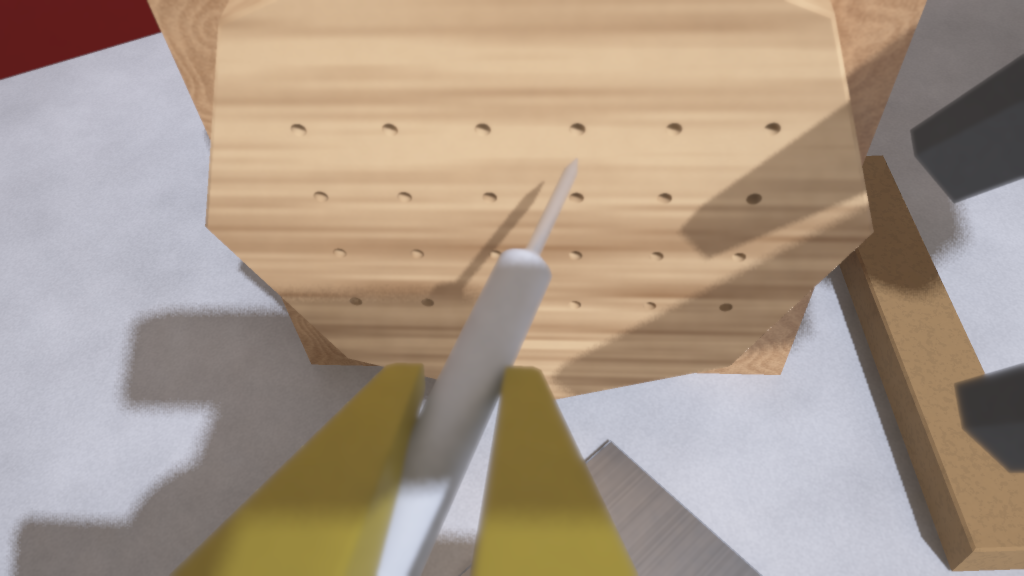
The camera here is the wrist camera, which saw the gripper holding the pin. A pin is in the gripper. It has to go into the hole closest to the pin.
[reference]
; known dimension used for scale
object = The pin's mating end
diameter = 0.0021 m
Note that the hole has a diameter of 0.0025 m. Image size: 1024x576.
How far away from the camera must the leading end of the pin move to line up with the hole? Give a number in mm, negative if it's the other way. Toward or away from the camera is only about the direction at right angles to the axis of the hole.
2
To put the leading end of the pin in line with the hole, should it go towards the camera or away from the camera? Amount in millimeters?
away, 2 mm
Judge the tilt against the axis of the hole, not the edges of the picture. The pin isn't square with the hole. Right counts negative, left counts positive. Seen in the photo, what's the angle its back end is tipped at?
17°
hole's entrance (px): (577, 129)
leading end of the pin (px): (576, 158)
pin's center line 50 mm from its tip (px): (433, 461)
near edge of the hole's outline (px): (577, 123)
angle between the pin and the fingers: 29°
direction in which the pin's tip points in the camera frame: [0.35, -0.74, 0.58]
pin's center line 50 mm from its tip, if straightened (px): (572, 485)
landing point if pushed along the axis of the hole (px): (577, 117)
